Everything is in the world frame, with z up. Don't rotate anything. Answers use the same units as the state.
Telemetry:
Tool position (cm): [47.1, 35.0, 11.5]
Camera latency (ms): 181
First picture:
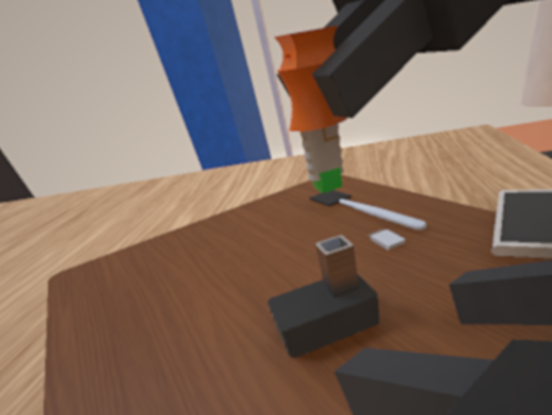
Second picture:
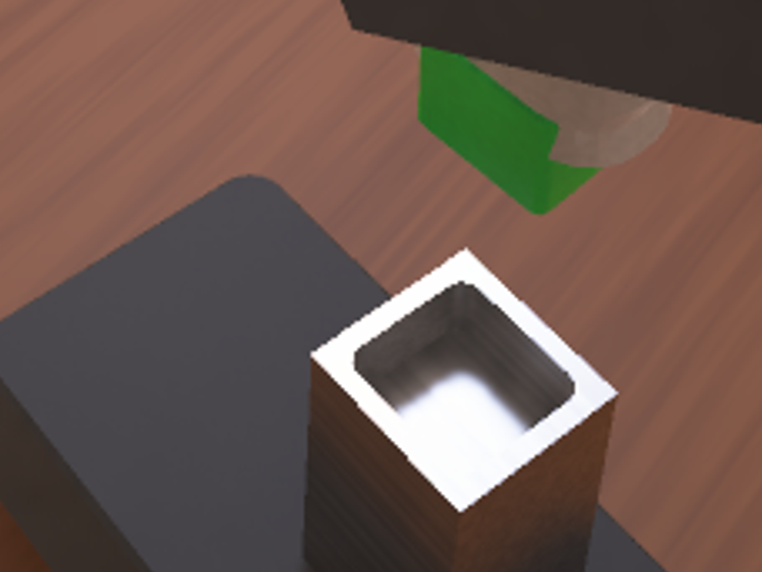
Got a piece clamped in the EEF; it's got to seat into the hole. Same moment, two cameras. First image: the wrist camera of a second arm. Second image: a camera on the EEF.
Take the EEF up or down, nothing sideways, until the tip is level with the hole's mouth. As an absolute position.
[47.1, 35.0, 8.6]
